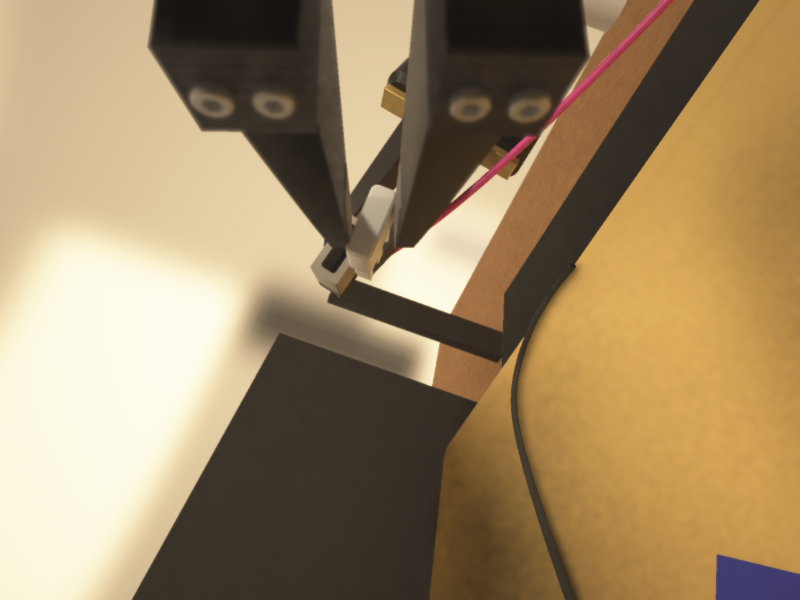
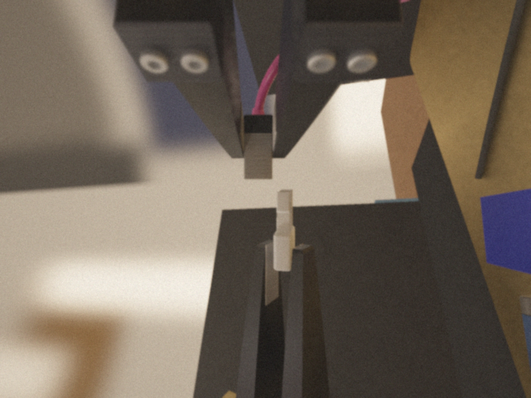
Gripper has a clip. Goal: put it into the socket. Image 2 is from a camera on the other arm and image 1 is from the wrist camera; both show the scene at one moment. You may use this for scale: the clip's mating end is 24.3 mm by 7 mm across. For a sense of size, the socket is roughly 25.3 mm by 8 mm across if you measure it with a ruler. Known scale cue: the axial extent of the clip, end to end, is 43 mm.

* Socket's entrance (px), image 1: [342, 248]
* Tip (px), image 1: [373, 256]
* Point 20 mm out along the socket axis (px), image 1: [338, 233]
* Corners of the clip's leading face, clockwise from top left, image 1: [375, 232], [389, 237], [371, 281], [356, 275]
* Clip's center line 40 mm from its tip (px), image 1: [371, 223]
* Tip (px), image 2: [285, 190]
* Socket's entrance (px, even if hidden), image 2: [258, 178]
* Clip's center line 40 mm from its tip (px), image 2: [284, 258]
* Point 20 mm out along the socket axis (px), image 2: [258, 212]
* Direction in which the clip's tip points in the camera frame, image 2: [0.00, -1.00, -0.10]
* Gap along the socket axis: 7 mm
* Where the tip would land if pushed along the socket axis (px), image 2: [285, 178]
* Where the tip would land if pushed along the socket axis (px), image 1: [373, 260]

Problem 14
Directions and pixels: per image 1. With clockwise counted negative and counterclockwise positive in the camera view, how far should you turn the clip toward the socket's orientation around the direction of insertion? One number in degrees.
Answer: -11°

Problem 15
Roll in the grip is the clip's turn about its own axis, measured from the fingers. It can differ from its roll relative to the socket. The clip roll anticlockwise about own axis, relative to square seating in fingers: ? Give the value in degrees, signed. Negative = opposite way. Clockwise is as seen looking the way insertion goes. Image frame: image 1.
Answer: -22

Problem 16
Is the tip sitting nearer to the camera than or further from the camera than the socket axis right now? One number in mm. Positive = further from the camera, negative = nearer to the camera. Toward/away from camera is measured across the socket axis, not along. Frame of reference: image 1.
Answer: -8

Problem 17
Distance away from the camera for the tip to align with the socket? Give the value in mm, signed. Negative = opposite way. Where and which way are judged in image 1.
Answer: 8

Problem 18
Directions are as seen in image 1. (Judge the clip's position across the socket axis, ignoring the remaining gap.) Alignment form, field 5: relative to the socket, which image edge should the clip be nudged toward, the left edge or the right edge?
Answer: Left edge
